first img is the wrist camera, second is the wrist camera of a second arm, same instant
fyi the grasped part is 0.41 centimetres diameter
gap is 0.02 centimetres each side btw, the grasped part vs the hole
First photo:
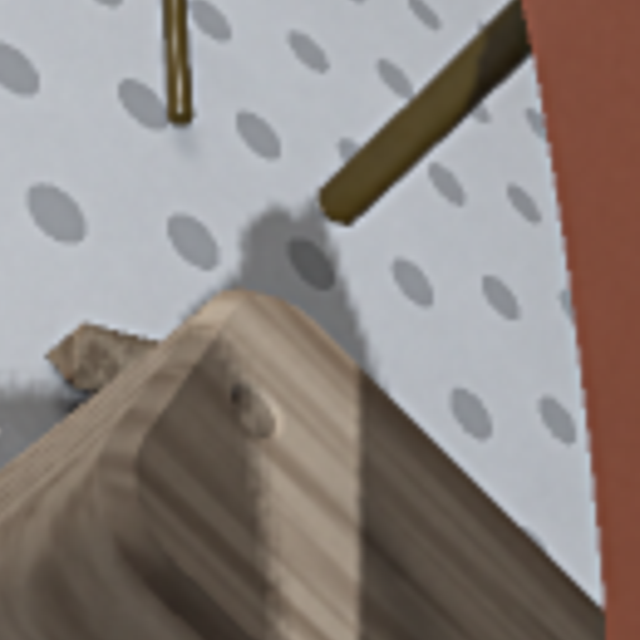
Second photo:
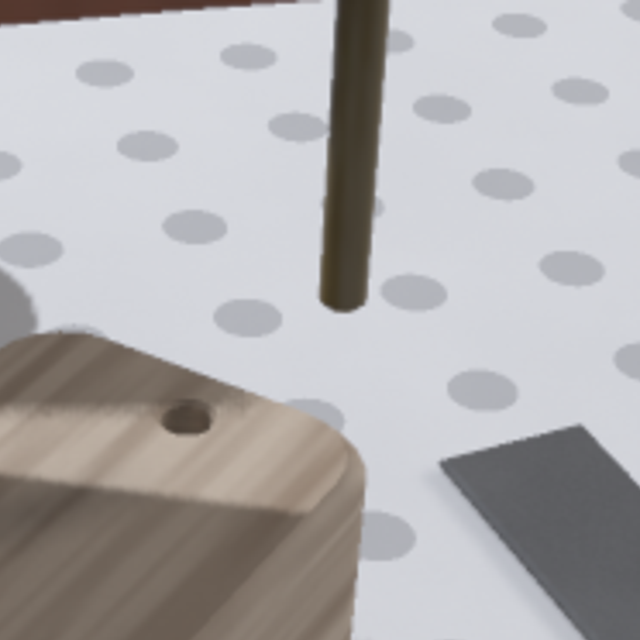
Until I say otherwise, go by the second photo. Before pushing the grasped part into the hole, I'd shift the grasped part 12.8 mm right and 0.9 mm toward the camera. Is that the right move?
No. That move goes the wrong way. Swing the grasped part's tail end 3 deg toward the camera, pivoting on its tip. Move the grasped part 12.8 mm left and 0.9 mm toward the camera. Then slide it straight in.
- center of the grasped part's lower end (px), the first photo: (331, 210)
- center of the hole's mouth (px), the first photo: (257, 410)
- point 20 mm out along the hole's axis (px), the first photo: (437, 270)
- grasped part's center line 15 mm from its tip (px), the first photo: (454, 92)
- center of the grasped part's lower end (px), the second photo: (342, 305)
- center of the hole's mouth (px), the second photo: (186, 417)
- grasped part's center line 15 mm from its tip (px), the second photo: (354, 130)
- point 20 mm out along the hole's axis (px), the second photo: (188, 206)
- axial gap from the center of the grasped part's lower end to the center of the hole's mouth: 11.3 mm
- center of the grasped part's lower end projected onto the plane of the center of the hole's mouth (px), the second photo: (333, 418)
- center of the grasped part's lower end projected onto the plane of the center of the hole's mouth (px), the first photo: (240, 287)
